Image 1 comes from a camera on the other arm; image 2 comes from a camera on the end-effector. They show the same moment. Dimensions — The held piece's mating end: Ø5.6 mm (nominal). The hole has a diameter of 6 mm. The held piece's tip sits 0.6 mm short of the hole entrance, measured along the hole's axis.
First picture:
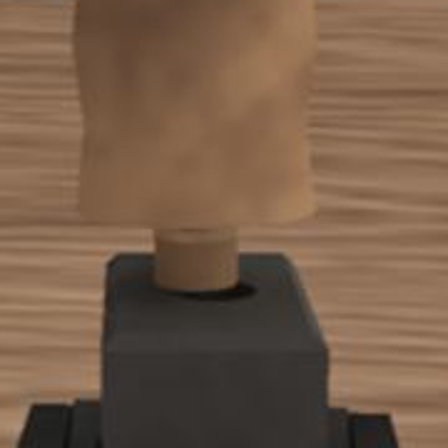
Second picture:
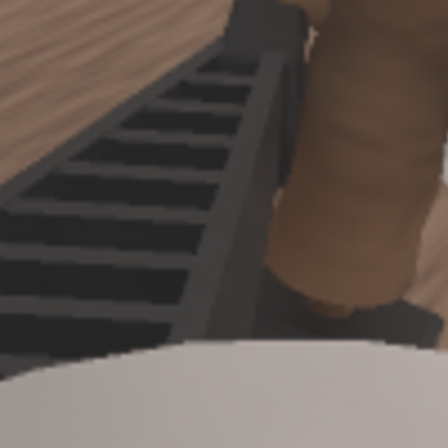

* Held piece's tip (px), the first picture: x=196, y=282
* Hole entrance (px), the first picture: x=213, y=290
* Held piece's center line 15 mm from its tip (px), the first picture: x=194, y=55
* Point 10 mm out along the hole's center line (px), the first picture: x=215, y=142
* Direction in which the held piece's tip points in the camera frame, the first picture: [0.01, 0.96, 0.28]
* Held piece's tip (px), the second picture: x=328, y=301
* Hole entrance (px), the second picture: x=328, y=300
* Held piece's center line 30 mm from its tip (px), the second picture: x=396, y=39
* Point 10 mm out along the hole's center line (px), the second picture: x=354, y=217
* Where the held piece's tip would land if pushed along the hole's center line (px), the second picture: x=326, y=306
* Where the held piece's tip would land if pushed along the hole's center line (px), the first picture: x=195, y=291

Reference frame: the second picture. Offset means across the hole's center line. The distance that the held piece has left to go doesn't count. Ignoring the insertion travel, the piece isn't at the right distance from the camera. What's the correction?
Move it farther from the camera.

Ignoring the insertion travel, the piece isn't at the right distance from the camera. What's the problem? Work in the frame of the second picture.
It's too close to the camera.

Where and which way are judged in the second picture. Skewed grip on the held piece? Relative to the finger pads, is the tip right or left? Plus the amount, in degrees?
Left, 10 degrees

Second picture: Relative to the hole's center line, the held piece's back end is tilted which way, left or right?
Left

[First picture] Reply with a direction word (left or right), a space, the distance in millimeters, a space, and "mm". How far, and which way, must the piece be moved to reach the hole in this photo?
right 1.2 mm
